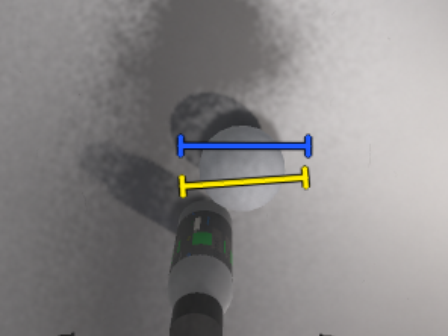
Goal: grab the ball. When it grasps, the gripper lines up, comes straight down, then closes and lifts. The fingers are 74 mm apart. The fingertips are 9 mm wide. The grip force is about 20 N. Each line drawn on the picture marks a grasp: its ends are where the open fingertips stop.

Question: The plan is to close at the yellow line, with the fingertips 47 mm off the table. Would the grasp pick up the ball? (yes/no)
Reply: no
